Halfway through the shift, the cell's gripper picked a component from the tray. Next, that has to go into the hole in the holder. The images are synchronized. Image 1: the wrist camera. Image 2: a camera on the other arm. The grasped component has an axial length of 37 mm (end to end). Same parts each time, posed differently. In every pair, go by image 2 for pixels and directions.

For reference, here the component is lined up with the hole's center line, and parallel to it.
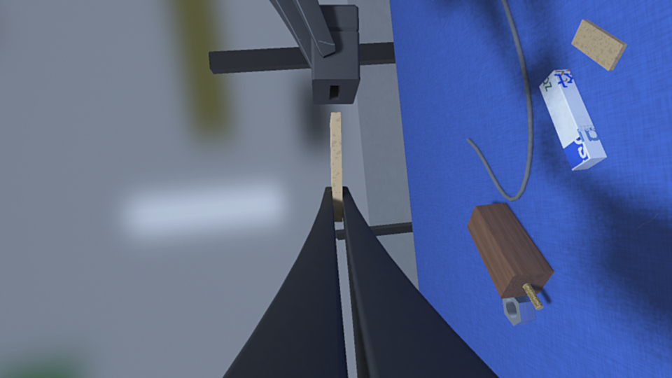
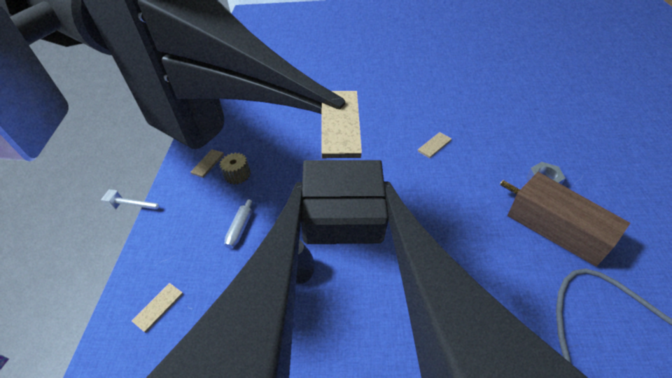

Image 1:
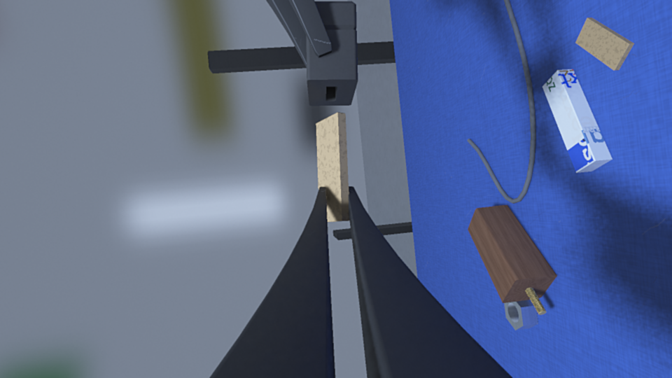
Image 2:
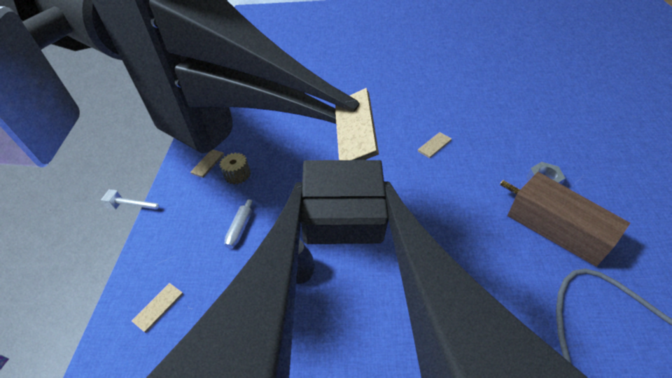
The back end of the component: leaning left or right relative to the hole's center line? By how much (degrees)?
2° left
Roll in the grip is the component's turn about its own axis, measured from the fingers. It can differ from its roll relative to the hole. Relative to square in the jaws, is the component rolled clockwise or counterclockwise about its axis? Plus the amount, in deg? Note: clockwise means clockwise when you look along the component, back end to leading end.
29° clockwise
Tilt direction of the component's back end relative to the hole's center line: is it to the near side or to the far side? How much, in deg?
1° to the far side
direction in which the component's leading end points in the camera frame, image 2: [0.05, 0.79, -0.61]

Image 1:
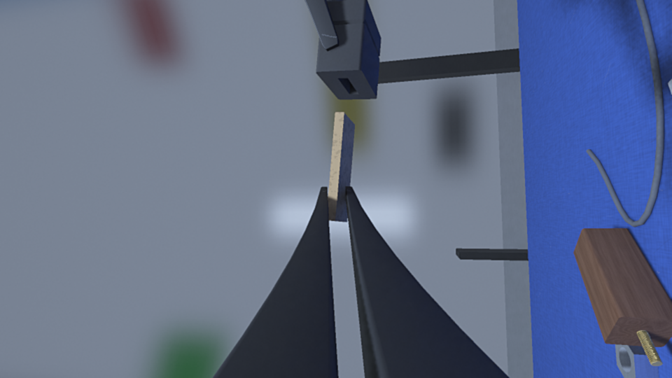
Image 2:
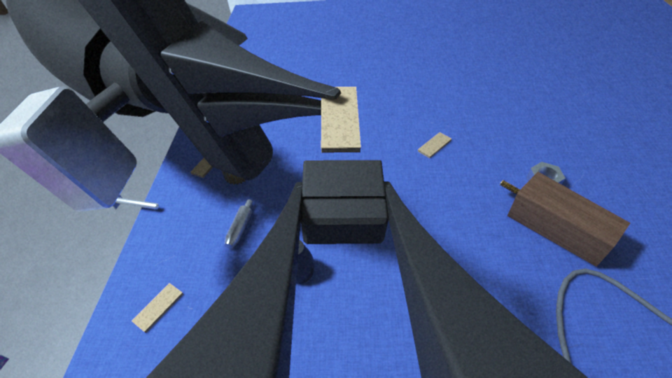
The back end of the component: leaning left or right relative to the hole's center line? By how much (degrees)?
0°
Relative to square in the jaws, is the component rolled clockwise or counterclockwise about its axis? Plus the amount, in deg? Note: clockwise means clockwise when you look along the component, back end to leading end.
19° counterclockwise
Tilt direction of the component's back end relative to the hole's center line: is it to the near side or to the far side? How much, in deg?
0°
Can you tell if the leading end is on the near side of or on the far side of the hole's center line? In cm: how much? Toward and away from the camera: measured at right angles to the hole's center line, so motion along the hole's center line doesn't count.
0.01 cm to the near side
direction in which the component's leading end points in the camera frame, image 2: [0.01, 0.80, -0.60]

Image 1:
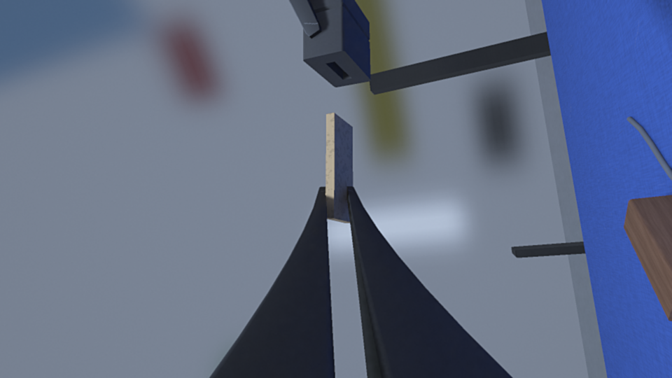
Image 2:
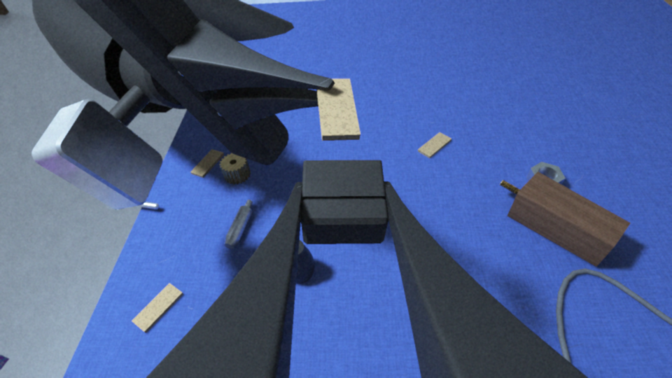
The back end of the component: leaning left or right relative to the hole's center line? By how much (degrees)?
4° left
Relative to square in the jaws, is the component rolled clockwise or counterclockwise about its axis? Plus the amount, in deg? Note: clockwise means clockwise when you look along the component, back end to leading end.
29° counterclockwise
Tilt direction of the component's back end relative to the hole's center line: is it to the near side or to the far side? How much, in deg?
1° to the far side
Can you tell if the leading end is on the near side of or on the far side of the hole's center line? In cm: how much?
0.01 cm to the far side
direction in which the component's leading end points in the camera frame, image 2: [0.09, 0.78, -0.61]

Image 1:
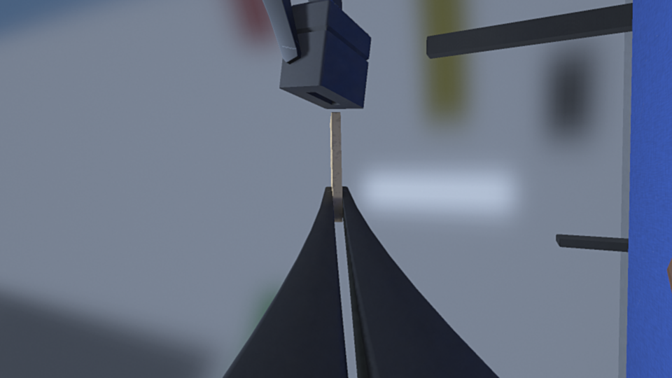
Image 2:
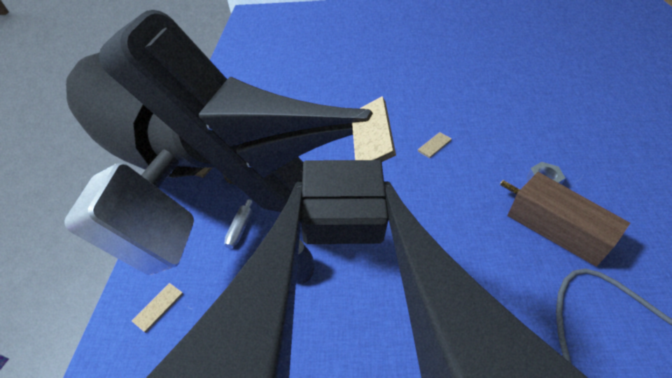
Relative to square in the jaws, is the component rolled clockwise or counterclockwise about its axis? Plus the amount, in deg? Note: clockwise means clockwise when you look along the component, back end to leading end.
0°
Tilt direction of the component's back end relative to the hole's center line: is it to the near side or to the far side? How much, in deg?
8° to the far side
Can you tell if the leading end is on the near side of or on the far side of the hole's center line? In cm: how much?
0.15 cm to the near side
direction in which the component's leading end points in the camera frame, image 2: [0.01, 0.70, -0.71]

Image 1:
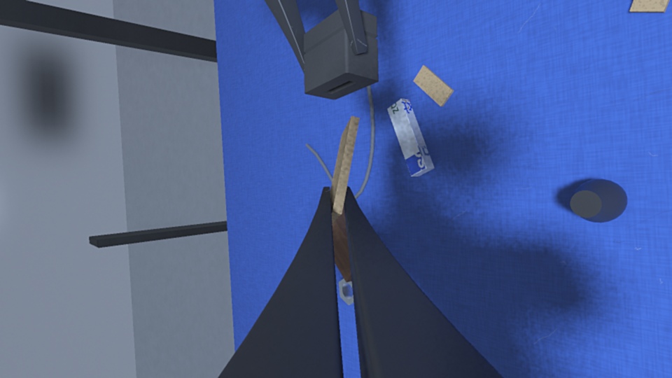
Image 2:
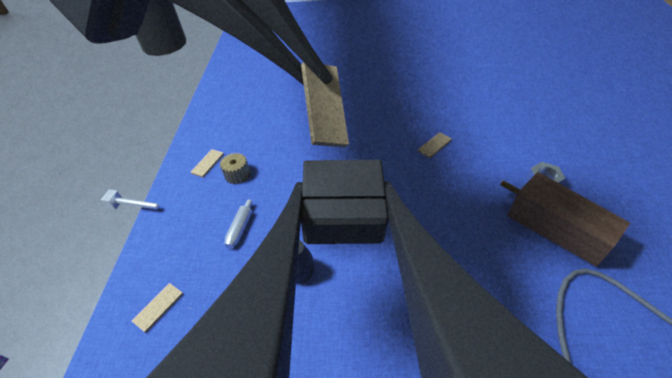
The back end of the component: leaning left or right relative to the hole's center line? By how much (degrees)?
7° left
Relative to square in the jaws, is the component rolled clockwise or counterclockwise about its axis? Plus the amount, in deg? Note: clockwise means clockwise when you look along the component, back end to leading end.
11° clockwise
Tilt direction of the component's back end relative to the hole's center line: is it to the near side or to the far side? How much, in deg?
20° to the near side
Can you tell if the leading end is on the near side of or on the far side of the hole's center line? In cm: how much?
0.12 cm to the far side
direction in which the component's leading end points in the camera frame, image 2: [0.13, 0.95, -0.28]
